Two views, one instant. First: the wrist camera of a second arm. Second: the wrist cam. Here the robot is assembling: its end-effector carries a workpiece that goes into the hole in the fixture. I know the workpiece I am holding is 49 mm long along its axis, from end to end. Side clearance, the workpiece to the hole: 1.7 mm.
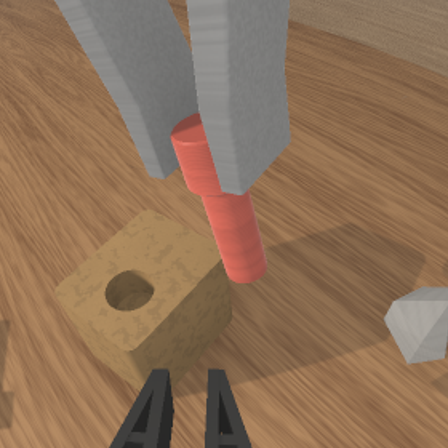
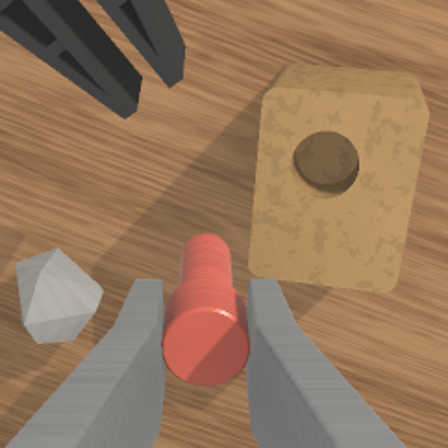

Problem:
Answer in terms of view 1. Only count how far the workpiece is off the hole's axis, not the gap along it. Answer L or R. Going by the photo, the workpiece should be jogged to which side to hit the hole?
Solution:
L

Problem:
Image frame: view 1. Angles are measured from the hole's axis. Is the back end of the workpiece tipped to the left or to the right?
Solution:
left

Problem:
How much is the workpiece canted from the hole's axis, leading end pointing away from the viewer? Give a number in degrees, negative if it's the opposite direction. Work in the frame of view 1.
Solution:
-8

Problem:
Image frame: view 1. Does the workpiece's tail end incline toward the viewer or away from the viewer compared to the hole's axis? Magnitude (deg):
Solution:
8 deg away

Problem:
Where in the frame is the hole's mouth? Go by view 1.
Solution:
[129, 289]

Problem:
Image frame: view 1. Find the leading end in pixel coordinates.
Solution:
[247, 270]

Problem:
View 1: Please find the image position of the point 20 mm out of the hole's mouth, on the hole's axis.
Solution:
[112, 246]

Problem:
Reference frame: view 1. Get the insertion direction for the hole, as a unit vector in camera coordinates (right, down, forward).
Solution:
[0.08, 0.73, 0.68]

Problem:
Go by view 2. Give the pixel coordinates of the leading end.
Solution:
[205, 255]

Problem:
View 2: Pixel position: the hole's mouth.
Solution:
[324, 165]

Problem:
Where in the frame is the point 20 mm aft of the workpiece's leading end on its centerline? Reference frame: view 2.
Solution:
[205, 288]

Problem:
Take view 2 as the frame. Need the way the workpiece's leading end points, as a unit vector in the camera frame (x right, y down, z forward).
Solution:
[0.00, -0.48, 0.88]

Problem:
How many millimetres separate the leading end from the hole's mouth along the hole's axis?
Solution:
2 mm

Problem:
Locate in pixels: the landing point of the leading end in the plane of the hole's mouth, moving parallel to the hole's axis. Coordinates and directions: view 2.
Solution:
[207, 252]

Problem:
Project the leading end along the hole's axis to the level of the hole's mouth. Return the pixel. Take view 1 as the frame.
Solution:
[247, 274]

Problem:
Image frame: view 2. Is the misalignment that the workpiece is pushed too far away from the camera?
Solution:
Yes

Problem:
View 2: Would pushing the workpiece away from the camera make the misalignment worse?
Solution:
Yes
